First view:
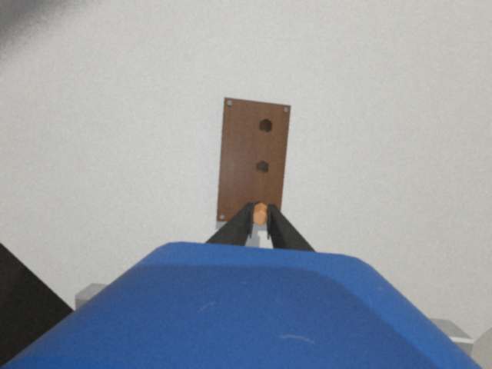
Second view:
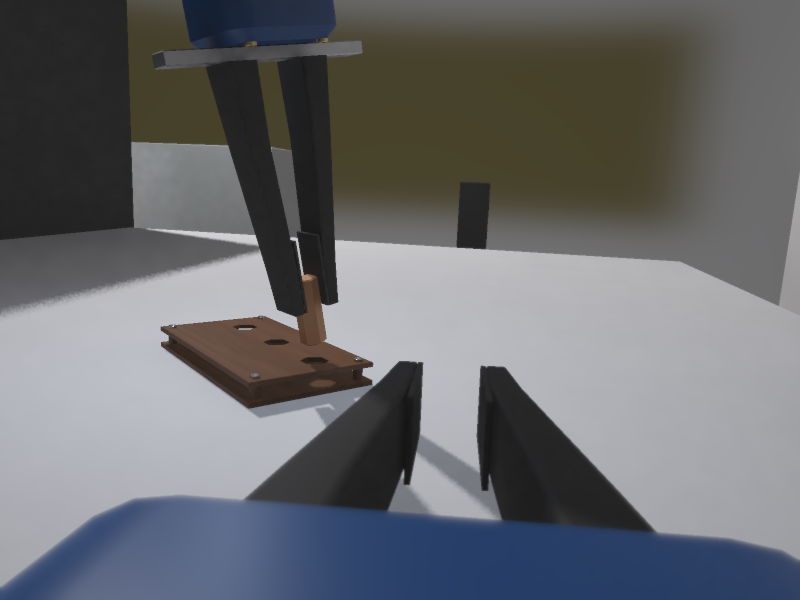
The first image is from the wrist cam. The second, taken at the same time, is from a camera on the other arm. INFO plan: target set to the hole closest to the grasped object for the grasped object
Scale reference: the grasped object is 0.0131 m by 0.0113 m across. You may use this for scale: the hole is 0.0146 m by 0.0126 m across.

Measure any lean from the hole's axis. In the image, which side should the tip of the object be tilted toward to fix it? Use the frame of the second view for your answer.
Left

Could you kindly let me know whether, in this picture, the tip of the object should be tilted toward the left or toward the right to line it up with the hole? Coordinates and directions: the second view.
The tip should be tilted toward the left.

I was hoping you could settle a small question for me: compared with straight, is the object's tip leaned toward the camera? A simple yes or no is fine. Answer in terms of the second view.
No

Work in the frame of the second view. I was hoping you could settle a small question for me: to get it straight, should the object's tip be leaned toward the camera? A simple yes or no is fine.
Yes

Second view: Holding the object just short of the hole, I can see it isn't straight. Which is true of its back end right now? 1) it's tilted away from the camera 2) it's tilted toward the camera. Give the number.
2
